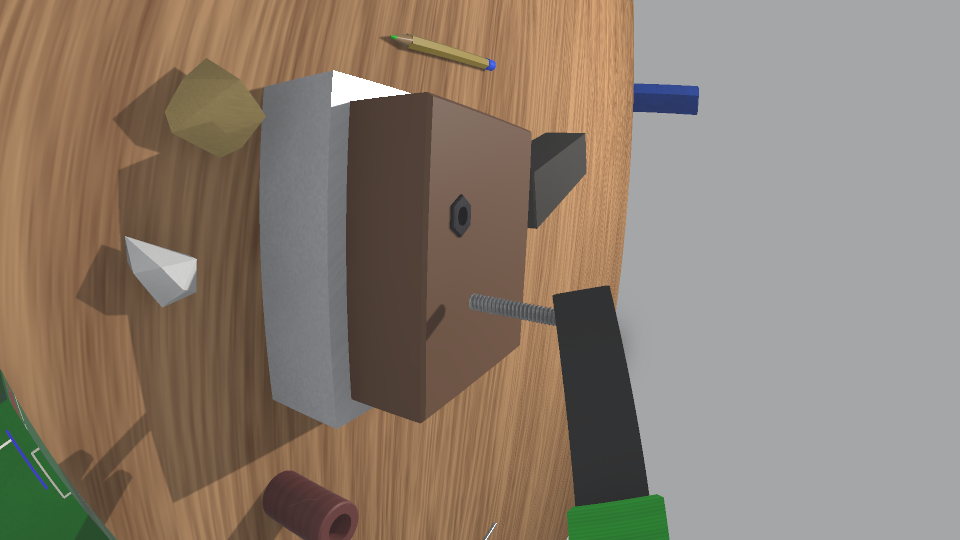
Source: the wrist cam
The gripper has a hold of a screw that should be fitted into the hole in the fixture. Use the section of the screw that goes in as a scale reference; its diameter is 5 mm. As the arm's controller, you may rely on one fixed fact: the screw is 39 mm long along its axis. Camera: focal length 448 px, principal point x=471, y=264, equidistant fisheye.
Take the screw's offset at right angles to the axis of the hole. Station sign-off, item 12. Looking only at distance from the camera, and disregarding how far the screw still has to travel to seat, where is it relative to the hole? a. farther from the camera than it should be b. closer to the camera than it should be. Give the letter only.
a
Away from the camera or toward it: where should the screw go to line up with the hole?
Toward it
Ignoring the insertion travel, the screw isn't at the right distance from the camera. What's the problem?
It's too far from the camera.
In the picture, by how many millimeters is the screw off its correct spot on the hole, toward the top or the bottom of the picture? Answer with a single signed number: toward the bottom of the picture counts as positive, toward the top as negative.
+24.3 mm
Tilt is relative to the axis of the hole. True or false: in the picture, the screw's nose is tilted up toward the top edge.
True
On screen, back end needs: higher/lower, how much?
Higher, 2°
